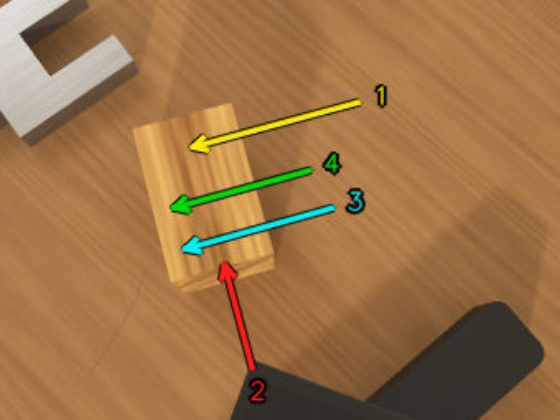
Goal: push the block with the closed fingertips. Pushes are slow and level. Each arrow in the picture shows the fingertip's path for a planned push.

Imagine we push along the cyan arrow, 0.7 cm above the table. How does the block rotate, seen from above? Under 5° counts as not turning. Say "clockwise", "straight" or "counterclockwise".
clockwise

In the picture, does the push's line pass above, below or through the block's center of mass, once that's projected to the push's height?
Below it

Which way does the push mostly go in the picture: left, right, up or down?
left
